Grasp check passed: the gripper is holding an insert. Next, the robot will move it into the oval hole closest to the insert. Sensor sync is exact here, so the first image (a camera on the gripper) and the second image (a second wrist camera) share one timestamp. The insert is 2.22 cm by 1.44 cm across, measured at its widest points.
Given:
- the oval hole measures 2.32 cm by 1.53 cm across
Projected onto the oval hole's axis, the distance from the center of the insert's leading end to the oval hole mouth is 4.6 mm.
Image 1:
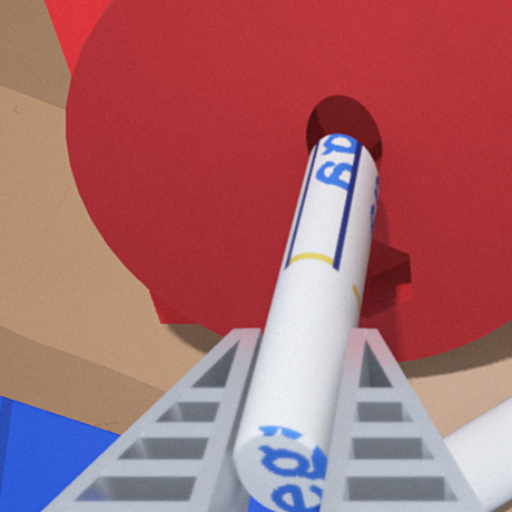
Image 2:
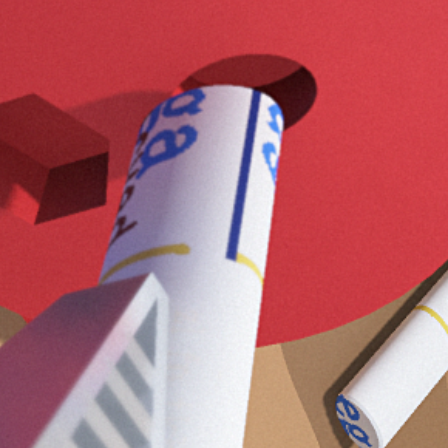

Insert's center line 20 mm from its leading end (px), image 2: (193, 211)
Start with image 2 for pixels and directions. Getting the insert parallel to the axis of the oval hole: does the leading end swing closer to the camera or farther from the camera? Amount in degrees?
0.8° closer
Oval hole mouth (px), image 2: (242, 100)
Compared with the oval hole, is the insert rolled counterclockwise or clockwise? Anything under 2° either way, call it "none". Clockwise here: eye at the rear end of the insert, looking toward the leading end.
none
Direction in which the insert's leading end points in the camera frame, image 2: [0.02, -0.69, 0.72]
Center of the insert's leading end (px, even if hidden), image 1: (344, 178)
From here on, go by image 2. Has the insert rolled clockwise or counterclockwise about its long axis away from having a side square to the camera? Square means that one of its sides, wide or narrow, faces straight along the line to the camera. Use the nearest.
Counterclockwise
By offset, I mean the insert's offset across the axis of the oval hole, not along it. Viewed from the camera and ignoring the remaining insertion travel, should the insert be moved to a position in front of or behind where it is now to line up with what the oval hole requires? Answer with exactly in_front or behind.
in_front
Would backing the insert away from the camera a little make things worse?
Yes
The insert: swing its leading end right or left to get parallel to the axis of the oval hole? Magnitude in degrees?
1.7° left
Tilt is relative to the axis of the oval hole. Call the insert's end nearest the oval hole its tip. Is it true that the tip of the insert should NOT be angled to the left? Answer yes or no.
no
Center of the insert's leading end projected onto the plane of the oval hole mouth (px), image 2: (213, 108)
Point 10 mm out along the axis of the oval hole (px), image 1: (339, 174)
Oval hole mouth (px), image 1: (344, 146)
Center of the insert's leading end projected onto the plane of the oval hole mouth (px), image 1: (346, 165)
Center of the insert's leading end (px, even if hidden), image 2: (210, 126)
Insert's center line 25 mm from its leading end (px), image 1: (327, 260)
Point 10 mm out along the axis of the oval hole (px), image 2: (238, 140)
